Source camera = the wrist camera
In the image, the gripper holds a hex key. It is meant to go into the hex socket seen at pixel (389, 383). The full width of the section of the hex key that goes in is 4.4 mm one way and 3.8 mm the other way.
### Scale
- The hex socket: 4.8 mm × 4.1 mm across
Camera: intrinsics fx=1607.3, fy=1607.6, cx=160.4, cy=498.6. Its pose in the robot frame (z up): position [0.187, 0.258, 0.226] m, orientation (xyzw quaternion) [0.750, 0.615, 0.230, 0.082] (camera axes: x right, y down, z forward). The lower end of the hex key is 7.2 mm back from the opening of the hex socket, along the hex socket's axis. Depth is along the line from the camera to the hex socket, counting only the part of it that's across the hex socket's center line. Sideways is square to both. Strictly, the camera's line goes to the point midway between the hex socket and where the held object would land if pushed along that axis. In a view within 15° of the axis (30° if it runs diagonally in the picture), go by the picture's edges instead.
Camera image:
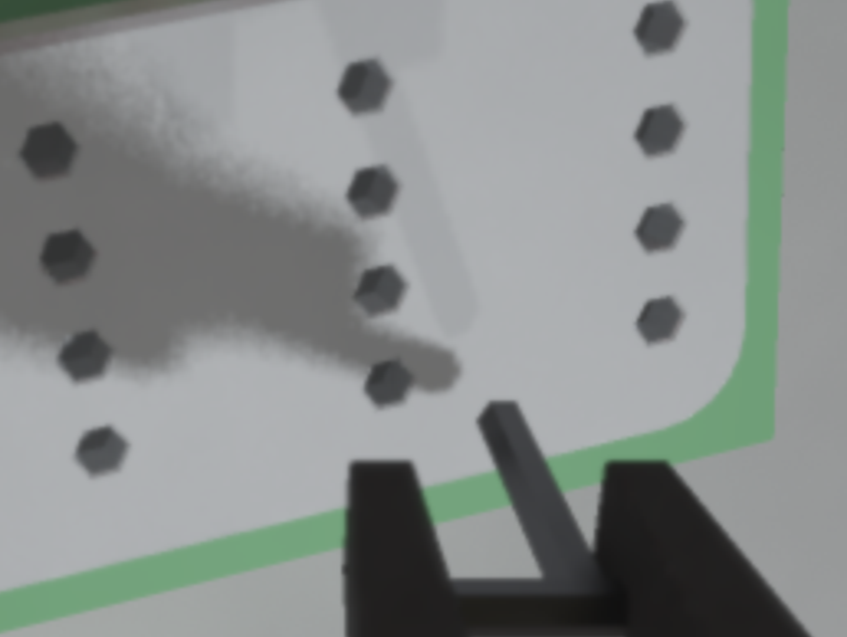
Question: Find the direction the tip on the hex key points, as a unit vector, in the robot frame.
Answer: [0.00, 0.25, -0.97]
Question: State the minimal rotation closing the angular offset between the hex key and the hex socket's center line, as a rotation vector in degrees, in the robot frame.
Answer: [-14, 0, 0]
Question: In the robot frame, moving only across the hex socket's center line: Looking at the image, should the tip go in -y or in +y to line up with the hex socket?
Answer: -y
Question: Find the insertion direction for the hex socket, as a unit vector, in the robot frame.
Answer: [0.00, 0.00, -1.00]
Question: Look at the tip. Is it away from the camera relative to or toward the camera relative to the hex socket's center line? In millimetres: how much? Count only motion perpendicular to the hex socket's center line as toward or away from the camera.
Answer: 6.5 mm away
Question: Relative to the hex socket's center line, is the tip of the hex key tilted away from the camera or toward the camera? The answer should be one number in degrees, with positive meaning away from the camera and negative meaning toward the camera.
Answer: 9
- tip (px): (500, 419)
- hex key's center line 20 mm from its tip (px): (550, 527)
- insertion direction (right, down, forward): [-0.24, -0.41, 0.88]
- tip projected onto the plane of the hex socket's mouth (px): (466, 390)
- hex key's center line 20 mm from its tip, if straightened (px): (614, 515)
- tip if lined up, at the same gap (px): (420, 412)
